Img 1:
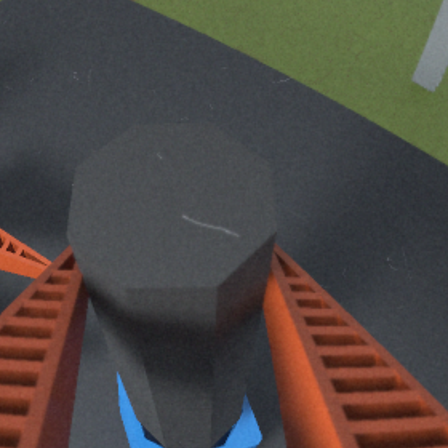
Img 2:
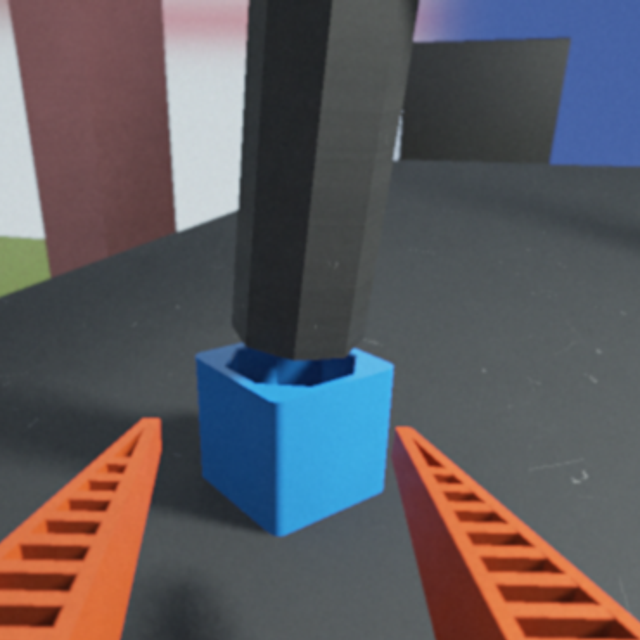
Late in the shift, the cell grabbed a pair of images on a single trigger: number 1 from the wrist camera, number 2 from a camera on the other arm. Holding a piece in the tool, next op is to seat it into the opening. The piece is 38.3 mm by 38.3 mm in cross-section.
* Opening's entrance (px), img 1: (188, 405)
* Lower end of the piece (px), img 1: (188, 400)
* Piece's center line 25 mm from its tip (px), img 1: (186, 378)
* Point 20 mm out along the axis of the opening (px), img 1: (193, 387)
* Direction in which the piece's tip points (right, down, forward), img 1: [0.04, 0.56, 0.83]
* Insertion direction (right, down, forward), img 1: [-0.06, 0.60, 0.79]
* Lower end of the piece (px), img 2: (297, 332)
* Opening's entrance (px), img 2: (292, 360)
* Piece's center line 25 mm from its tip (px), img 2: (305, 253)
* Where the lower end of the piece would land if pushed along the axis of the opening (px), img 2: (297, 361)
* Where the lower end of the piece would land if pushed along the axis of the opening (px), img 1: (186, 408)
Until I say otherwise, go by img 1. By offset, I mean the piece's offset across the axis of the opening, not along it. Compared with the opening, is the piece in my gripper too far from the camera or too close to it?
It's too close to the camera.
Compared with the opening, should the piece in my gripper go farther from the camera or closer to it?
It should go farther from the camera.
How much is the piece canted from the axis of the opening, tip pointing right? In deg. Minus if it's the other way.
5
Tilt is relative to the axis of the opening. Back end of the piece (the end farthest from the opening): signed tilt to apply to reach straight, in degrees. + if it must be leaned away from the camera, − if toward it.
4°
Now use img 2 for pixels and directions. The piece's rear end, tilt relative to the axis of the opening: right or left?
Right
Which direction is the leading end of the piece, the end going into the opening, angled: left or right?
left
